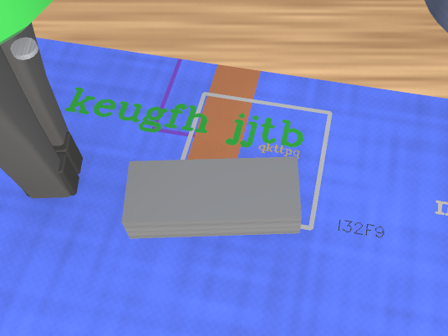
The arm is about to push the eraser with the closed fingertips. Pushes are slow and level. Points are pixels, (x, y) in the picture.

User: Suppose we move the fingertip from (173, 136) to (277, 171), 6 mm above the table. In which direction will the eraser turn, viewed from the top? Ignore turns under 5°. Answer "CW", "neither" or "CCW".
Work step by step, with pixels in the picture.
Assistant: In the picture, it goes mostly right.
The center of mass is at (214, 197).
The push's line passes above the center of mass.
Pushing right, above the center of mass, turns it clockwise.
Answer: CW
